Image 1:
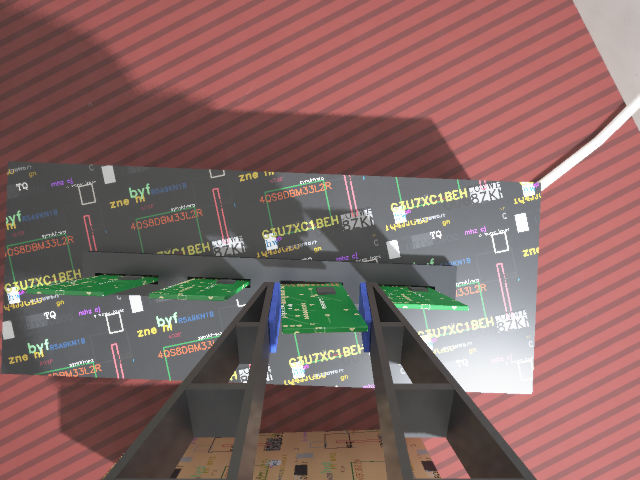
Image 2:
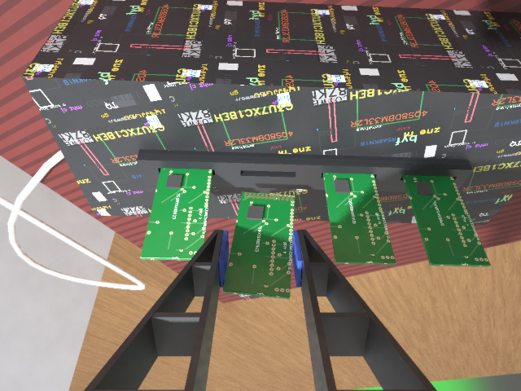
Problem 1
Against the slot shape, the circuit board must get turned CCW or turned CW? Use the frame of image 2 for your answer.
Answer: CW

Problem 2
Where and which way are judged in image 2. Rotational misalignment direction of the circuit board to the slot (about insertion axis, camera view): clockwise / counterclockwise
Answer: counterclockwise

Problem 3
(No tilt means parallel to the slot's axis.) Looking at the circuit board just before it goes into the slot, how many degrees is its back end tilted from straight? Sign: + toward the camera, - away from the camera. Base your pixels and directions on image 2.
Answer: +8°

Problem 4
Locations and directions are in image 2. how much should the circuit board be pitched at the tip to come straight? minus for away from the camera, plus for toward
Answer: +8°

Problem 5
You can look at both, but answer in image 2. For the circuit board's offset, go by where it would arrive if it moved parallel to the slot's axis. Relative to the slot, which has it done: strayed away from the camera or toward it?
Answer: away

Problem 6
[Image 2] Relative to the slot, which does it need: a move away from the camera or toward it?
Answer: toward

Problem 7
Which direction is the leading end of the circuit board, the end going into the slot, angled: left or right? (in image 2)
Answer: right

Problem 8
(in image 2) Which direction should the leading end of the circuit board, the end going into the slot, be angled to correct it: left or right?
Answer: left

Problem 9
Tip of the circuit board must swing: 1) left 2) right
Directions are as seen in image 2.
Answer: 1
